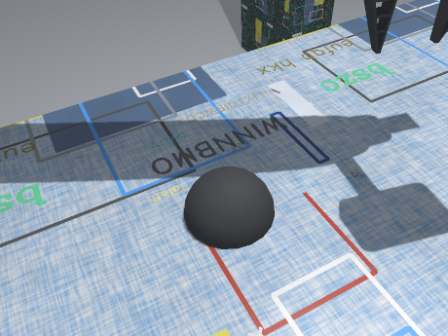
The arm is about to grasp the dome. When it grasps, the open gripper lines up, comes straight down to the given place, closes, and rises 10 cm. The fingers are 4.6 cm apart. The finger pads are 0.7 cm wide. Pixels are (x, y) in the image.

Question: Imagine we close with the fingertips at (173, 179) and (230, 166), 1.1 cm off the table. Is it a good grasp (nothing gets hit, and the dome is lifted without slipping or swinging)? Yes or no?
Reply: No
